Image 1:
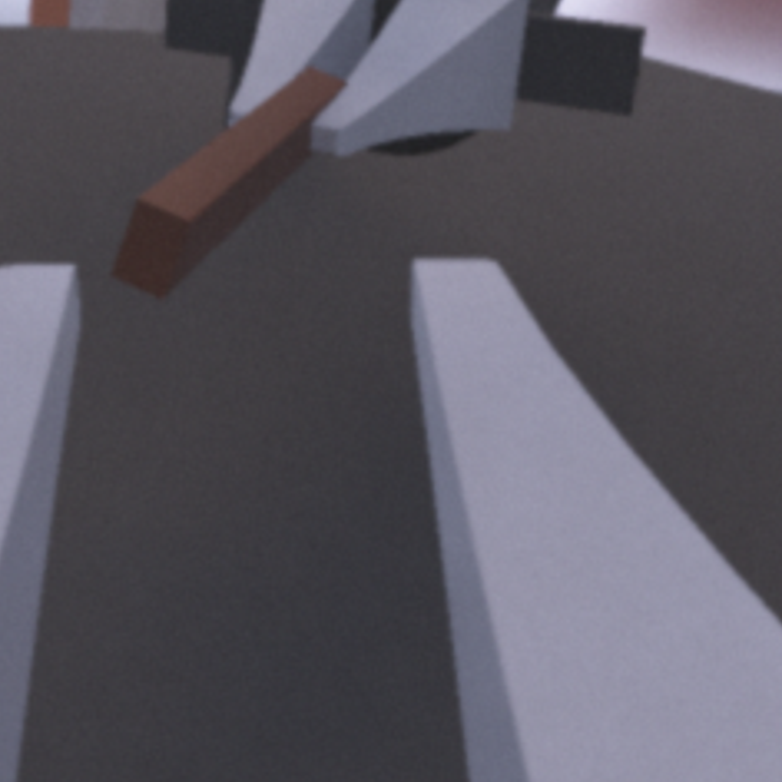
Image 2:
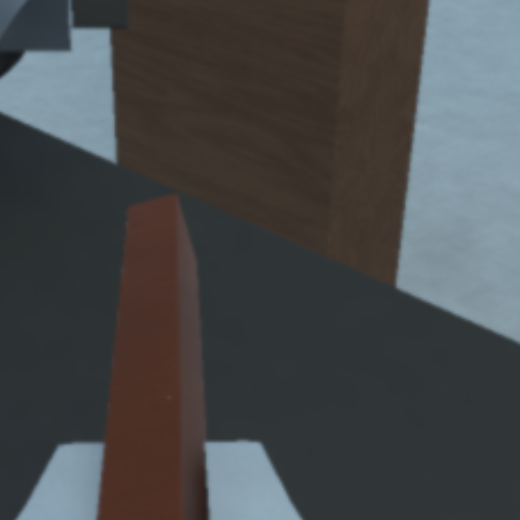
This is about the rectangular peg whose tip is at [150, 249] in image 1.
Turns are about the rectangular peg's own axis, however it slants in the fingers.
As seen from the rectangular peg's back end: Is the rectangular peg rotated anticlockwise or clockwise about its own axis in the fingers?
Anticlockwise

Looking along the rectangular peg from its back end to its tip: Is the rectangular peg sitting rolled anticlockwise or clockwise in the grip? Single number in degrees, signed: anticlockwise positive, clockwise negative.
15

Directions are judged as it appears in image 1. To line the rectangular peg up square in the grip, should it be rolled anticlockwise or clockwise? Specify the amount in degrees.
15 degrees anticlockwise

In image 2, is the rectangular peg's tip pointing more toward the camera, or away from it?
Away
